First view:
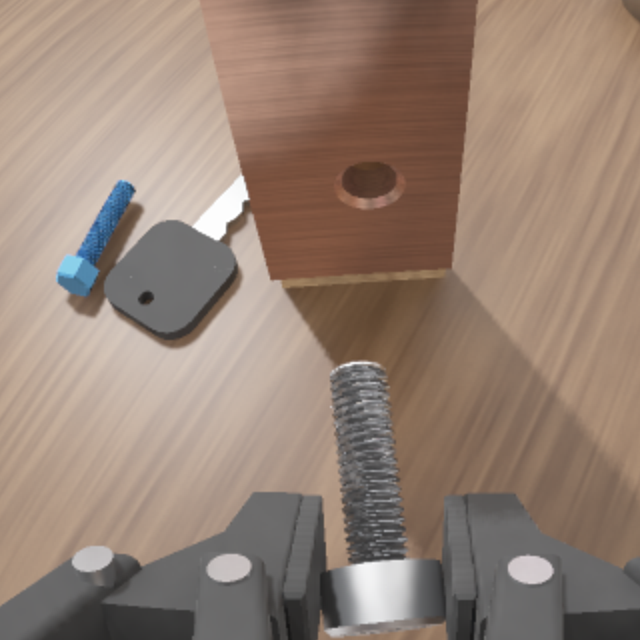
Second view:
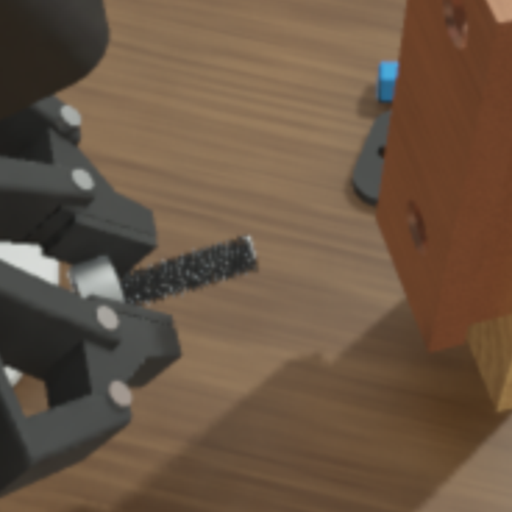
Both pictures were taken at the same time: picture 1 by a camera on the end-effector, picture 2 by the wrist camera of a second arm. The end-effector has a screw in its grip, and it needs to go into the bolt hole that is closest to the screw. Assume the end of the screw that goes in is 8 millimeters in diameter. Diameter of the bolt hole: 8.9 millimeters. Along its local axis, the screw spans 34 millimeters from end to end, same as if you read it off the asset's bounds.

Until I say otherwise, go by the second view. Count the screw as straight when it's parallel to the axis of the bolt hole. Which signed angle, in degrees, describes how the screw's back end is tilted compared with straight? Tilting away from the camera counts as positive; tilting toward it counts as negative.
+2°

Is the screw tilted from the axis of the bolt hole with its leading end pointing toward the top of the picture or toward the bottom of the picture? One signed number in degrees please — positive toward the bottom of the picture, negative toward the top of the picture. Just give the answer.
-4

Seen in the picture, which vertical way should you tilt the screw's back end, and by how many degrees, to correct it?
Up, 4°

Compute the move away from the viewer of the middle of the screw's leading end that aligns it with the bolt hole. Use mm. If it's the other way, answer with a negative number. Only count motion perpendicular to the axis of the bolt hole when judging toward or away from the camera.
-2

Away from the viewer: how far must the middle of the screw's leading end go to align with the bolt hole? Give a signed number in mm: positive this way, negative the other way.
-2
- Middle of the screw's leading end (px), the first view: (358, 372)
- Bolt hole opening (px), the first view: (369, 186)
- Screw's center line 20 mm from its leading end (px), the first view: (374, 519)
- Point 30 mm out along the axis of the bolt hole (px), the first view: (381, 354)
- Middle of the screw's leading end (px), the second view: (252, 252)
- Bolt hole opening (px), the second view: (417, 227)
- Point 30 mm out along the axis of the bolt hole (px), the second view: (268, 261)
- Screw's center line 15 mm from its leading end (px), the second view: (177, 275)
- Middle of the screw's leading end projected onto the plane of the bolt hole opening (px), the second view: (411, 216)
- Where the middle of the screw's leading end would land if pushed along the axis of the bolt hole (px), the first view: (349, 190)
